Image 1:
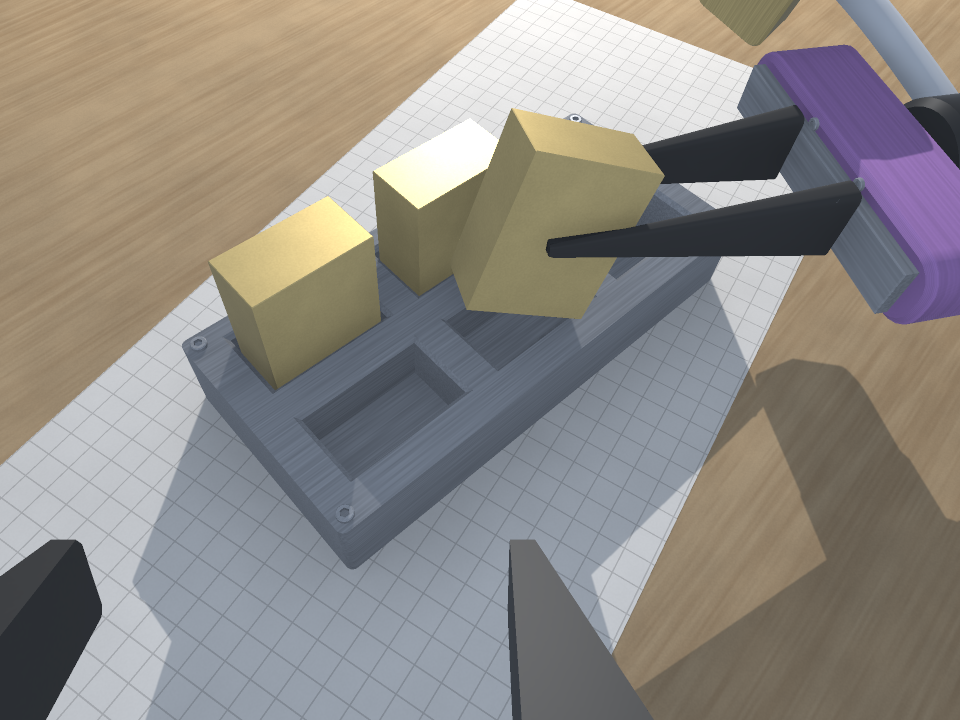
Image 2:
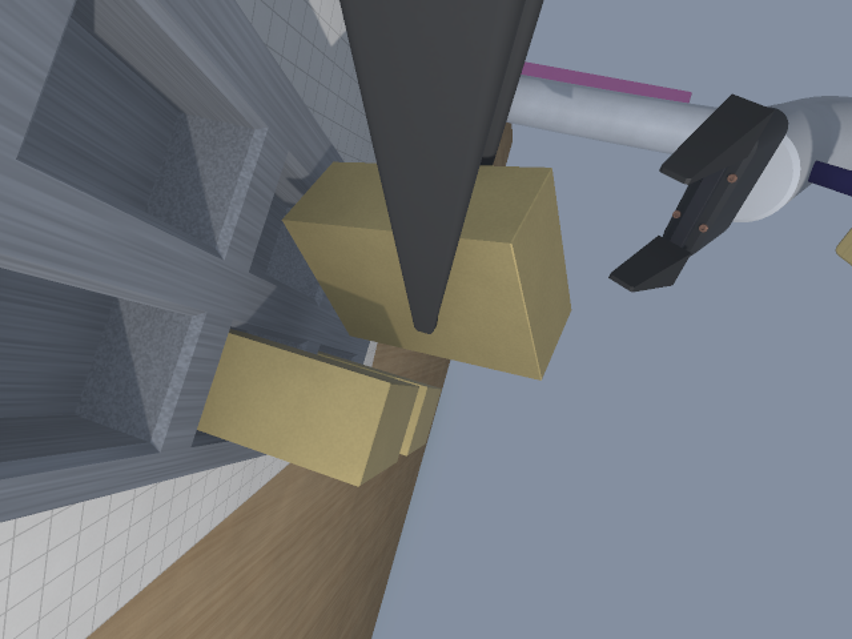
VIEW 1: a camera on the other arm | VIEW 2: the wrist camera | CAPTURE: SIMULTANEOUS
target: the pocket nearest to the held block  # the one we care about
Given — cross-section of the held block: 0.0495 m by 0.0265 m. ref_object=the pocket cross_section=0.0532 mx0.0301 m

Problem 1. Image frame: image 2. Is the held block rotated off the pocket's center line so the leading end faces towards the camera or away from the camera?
away
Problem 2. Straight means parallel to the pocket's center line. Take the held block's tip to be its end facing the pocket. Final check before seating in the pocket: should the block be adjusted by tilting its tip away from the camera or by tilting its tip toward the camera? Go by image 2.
It should be adjusted by tilting its tip 20° toward the camera.
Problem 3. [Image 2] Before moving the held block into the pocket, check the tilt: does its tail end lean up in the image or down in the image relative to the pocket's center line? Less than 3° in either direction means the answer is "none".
up
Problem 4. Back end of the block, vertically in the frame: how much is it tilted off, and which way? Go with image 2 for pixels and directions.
6°, up
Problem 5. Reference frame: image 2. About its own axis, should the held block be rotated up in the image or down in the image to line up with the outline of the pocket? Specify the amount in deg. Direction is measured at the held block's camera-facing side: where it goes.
down, 29°
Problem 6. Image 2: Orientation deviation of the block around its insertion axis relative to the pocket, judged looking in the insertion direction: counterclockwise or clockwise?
clockwise
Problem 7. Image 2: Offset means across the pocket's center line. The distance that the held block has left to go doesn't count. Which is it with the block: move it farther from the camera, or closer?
Move it closer to the camera, 3 mm.
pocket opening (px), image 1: [519, 306]
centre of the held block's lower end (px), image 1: [515, 292]
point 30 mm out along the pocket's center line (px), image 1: [527, 256]
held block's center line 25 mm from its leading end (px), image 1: [540, 241]
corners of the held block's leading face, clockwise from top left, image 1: [449, 264], [558, 276], [580, 319], [466, 310]
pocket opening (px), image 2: [306, 240]
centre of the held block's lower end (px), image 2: [341, 254]
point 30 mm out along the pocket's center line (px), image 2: [396, 264]
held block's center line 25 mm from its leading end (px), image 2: [407, 263]
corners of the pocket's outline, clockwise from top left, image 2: [289, 160], [344, 221], [319, 300], [254, 266]
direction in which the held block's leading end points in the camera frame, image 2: [-0.84, -0.17, 0.52]
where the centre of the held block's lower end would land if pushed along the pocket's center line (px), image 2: [309, 245]
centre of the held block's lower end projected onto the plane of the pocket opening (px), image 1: [512, 309]
